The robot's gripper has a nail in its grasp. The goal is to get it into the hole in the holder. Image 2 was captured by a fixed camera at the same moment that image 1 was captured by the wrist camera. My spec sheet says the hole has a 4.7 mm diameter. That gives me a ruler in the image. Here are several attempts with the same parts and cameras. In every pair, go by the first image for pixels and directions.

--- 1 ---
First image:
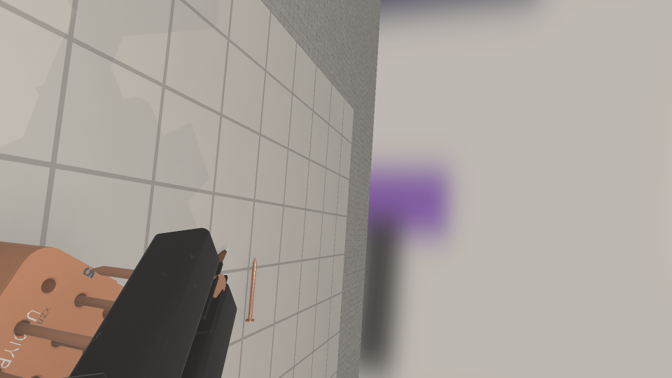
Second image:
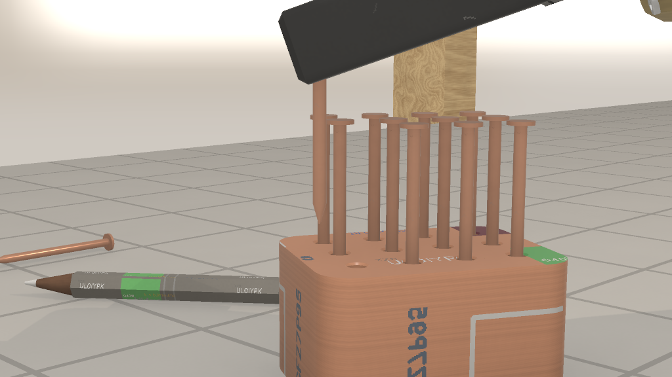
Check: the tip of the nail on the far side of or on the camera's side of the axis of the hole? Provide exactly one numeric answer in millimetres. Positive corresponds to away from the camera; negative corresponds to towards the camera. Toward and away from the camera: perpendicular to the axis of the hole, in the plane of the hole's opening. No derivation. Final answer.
5.1
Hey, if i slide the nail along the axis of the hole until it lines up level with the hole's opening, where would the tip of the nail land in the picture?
(71, 266)
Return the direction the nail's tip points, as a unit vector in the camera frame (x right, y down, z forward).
[-0.95, -0.03, 0.32]
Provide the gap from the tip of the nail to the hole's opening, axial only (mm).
9.8

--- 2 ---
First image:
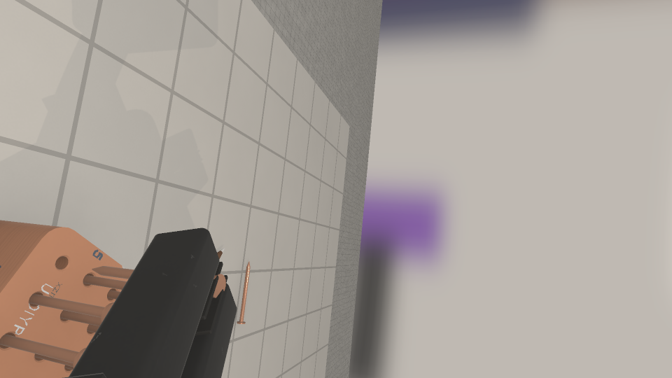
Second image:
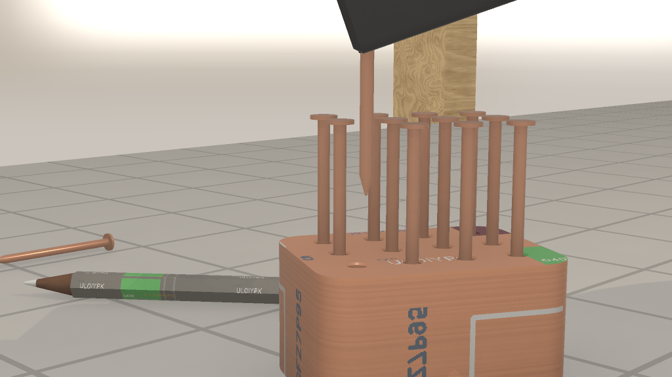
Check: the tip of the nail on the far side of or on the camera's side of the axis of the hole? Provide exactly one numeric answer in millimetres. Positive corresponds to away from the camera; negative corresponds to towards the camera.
-2.4
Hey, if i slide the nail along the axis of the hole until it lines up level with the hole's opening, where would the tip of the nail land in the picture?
(56, 263)
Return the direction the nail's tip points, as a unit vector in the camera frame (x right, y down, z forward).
[-0.95, -0.03, 0.32]
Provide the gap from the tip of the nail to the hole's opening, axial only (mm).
16.7

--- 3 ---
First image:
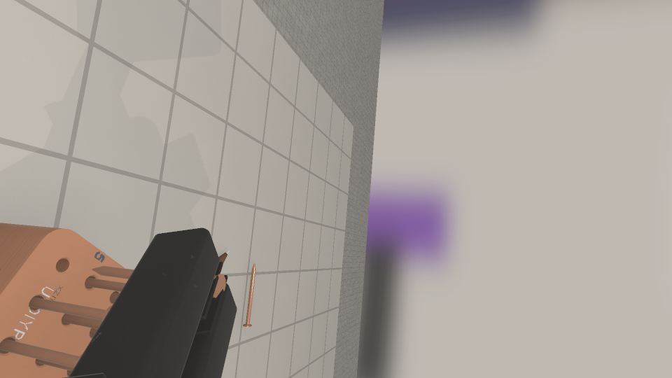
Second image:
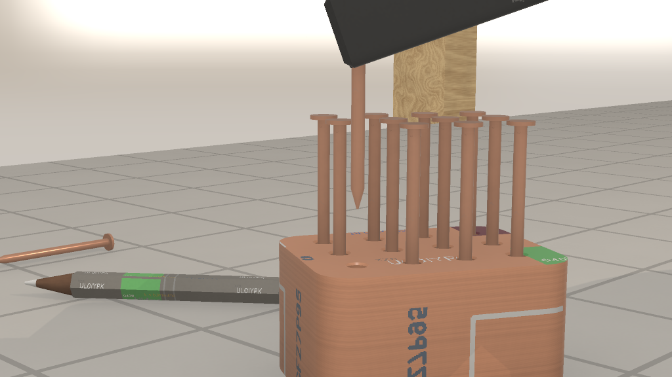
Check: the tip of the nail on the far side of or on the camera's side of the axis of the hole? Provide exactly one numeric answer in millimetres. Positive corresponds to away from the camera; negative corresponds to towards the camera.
0.0
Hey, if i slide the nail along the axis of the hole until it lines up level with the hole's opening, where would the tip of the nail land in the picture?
(63, 265)
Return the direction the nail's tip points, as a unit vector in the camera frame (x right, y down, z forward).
[-0.95, -0.03, 0.32]
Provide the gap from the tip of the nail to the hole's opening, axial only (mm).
13.3
